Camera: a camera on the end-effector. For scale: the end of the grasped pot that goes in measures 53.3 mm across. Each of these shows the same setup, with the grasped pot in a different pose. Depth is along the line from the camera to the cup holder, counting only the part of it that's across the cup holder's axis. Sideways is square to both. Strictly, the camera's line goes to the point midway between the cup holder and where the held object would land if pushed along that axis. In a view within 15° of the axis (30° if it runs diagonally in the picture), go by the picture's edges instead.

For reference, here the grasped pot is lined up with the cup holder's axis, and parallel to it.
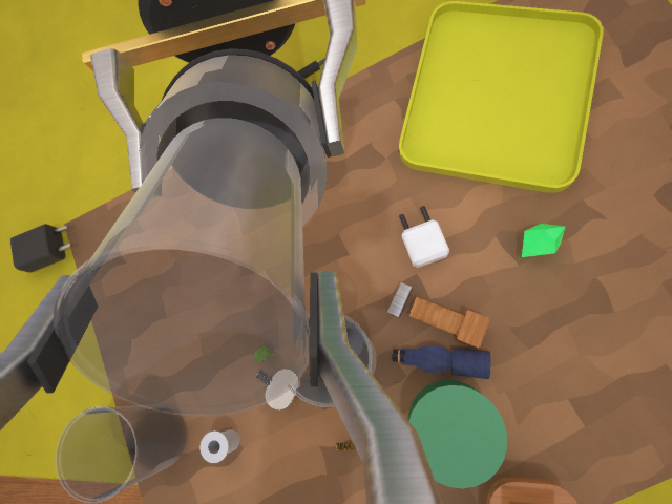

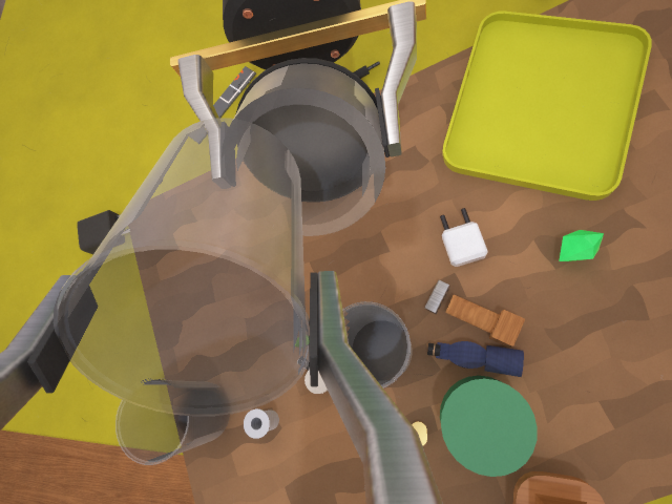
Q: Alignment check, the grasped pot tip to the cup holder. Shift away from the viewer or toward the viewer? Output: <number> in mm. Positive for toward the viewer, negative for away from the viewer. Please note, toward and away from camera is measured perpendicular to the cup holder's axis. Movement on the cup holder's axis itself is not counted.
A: -1
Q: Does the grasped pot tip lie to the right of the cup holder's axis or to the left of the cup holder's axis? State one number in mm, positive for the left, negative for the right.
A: 26
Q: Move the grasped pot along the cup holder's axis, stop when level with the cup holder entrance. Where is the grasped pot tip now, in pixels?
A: (247, 149)
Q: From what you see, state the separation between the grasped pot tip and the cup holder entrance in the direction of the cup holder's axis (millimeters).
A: 31 mm

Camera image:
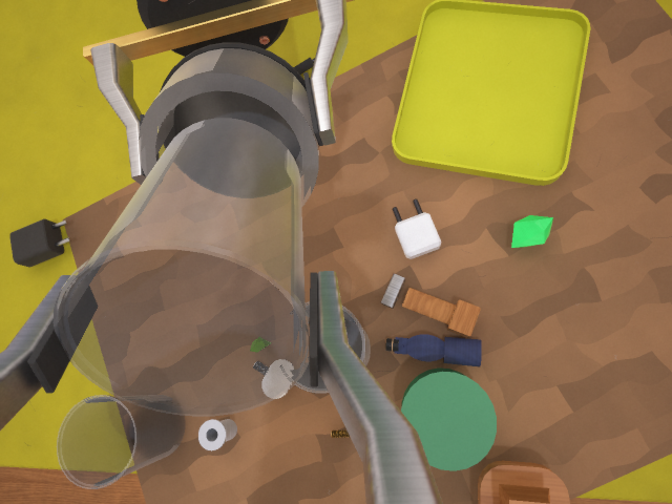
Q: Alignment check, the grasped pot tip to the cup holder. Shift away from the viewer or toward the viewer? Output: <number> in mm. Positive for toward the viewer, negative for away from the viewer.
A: -1
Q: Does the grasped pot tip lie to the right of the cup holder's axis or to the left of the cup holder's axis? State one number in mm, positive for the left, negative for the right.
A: -3
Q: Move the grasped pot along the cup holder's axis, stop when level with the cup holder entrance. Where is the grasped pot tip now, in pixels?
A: (237, 162)
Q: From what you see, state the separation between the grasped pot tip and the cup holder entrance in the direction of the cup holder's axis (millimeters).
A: 18 mm

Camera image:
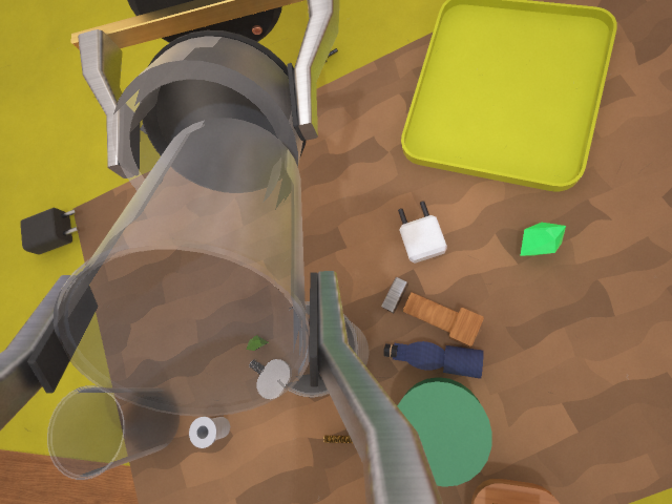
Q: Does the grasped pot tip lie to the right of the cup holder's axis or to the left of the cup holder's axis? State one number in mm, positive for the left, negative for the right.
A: -13
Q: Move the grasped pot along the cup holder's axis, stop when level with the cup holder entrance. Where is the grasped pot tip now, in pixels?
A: (238, 168)
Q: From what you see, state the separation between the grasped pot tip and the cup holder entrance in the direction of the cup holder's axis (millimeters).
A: 12 mm

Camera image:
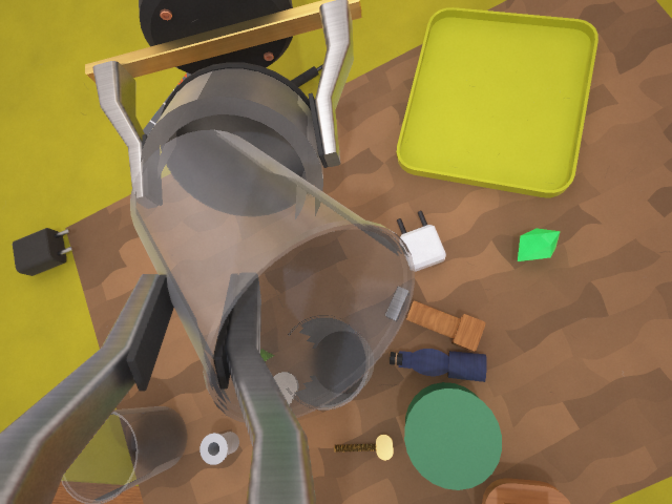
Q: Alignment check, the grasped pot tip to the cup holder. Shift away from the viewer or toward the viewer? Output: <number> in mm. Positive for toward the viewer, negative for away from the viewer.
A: -1
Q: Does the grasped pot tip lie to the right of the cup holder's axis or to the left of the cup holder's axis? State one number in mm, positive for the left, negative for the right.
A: 9
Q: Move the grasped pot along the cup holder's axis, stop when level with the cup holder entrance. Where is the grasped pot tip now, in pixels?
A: (213, 175)
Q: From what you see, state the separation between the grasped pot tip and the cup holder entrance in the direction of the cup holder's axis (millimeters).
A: 18 mm

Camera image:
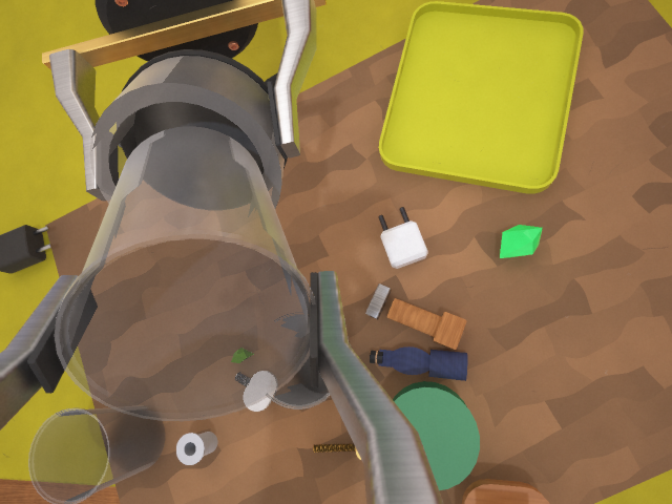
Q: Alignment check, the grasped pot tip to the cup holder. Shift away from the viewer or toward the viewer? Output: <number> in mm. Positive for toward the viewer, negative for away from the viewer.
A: 1
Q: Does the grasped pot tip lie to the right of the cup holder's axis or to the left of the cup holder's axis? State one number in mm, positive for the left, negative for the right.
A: -5
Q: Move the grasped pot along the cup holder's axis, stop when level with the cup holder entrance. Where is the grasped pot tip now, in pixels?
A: (198, 183)
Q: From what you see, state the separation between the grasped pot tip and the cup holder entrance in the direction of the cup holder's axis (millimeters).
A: 8 mm

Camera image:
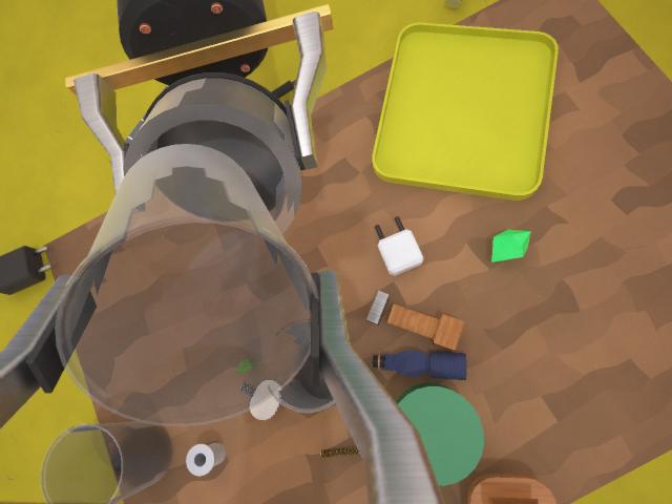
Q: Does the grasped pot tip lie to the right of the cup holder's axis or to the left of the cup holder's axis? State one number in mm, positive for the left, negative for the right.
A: 7
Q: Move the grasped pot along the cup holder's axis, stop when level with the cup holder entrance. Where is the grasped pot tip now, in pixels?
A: (196, 189)
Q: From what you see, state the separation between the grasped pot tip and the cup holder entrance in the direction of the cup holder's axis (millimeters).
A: 18 mm

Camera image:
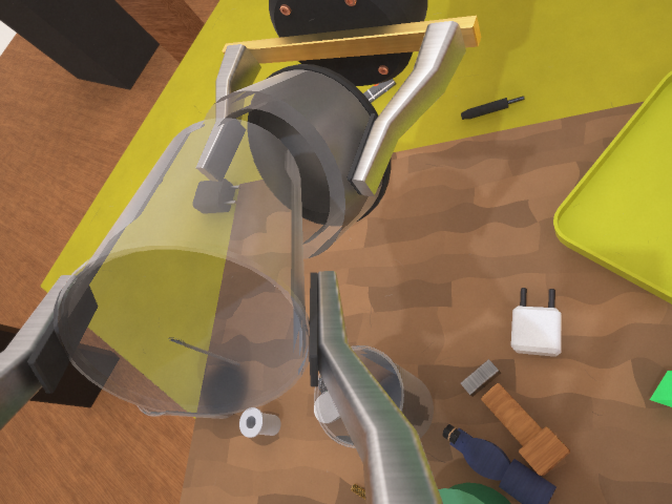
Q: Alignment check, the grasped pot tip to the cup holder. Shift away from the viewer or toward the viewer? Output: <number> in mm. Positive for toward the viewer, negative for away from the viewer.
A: 2
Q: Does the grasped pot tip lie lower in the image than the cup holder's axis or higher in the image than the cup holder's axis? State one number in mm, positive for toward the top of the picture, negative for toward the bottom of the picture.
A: 7
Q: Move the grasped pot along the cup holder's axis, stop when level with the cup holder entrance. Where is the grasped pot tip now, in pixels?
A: (255, 169)
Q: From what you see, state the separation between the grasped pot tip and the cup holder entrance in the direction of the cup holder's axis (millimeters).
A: 15 mm
